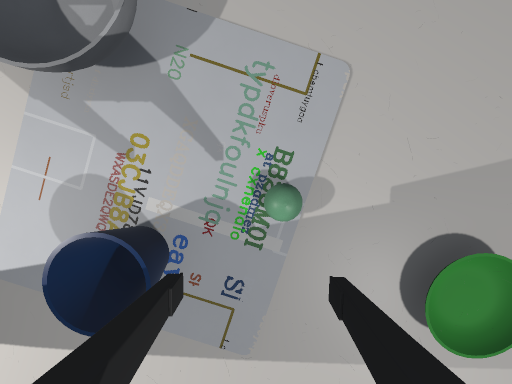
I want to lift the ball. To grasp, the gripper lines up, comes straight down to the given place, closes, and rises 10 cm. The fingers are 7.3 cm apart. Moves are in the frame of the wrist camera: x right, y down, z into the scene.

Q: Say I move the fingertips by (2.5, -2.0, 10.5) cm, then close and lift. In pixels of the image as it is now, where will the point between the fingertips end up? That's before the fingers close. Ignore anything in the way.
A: (282, 221)

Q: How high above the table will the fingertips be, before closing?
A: 2.2 cm

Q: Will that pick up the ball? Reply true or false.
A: false
